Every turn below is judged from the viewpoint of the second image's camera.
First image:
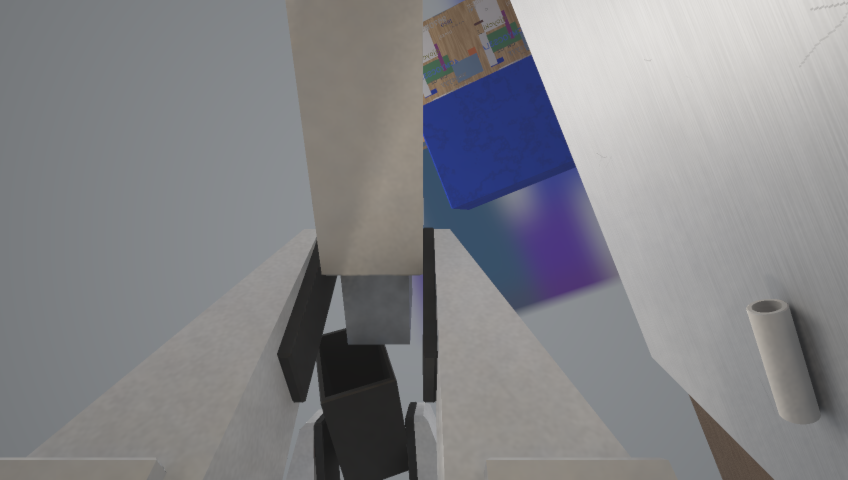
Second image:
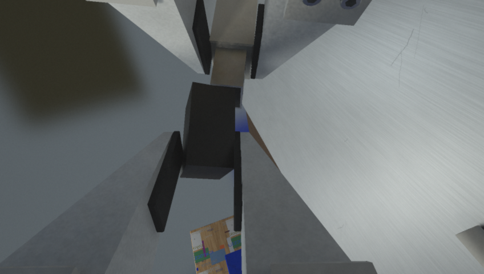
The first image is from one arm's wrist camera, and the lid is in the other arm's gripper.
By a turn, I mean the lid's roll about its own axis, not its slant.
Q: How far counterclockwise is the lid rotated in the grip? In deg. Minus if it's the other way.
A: -17

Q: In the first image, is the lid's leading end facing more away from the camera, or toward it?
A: toward
